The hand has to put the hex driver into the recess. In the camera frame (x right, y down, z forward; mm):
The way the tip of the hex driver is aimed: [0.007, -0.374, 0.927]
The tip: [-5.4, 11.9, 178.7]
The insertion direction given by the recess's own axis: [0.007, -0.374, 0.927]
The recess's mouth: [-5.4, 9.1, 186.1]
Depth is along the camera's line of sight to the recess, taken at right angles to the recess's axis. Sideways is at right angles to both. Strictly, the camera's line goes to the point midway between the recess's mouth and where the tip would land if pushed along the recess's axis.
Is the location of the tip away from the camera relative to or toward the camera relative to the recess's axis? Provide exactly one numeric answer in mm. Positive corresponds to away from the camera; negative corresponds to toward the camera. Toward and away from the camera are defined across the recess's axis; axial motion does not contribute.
-0.2
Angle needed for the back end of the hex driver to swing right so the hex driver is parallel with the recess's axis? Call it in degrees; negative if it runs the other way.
0.0
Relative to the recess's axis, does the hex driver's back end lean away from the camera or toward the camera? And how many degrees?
0.0°
